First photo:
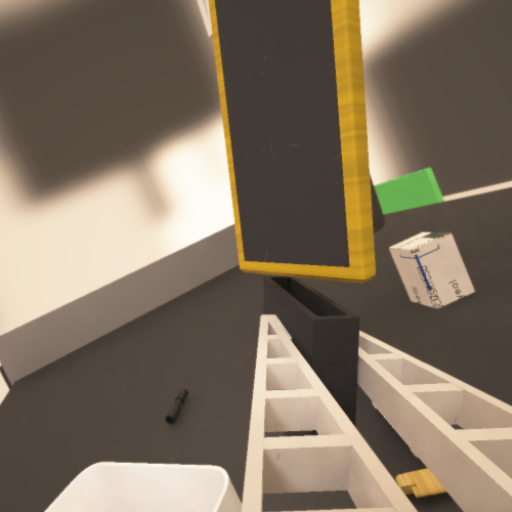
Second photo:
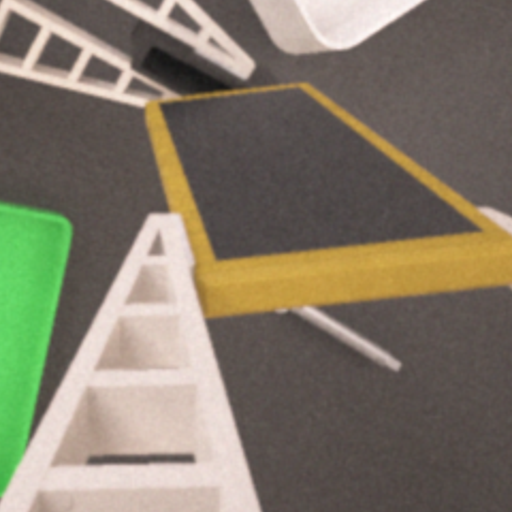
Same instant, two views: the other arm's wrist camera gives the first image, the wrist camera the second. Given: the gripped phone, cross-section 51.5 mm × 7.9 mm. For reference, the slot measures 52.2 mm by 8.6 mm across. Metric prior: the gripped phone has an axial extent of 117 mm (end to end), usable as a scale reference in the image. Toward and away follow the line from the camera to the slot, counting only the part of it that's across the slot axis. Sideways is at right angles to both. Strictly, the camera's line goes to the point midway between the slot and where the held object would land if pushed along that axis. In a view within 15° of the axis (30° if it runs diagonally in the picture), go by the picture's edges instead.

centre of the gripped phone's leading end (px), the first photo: (297, 275)
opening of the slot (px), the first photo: (300, 292)
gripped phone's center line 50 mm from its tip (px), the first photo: (284, 131)
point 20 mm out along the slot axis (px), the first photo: (301, 235)
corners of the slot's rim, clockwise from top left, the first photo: (269, 277), (289, 276), (348, 315), (317, 316)
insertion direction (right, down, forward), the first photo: [0.04, 0.99, 0.15]
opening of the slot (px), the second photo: (216, 93)
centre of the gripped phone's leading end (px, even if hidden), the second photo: (226, 103)
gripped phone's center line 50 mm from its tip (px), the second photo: (263, 152)
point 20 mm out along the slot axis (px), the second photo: (223, 114)
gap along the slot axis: 5.6 mm
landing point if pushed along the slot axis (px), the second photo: (224, 97)
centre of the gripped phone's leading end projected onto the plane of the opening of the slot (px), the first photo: (297, 290)

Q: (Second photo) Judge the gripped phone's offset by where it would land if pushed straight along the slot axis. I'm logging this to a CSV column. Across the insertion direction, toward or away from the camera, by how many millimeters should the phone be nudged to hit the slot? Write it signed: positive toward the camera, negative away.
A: 2.1

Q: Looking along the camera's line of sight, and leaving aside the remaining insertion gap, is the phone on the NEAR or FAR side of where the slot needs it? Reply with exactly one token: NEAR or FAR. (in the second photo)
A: FAR

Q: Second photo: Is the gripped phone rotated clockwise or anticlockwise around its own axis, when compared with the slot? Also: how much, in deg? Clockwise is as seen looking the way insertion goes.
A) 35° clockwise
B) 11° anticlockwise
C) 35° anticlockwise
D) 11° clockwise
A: C

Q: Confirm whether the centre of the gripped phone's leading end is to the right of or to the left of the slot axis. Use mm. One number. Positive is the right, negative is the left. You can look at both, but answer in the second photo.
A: +1.9

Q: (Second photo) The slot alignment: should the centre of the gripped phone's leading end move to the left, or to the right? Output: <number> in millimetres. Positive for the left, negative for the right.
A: +1.9

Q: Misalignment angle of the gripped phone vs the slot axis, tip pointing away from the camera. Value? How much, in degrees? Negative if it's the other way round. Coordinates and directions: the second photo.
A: +3

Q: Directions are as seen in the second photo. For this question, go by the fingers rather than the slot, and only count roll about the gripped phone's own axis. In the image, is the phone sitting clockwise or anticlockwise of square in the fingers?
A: anticlockwise

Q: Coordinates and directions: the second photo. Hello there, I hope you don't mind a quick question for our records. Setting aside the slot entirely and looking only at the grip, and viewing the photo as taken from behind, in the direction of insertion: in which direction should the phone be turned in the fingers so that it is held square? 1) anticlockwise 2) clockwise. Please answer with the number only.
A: 2

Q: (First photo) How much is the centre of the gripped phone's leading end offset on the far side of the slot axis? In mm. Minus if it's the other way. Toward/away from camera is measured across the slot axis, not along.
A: +2.6

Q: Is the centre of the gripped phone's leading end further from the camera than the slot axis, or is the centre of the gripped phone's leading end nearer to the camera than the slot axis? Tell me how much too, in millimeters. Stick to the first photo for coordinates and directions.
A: further, 2.6 mm
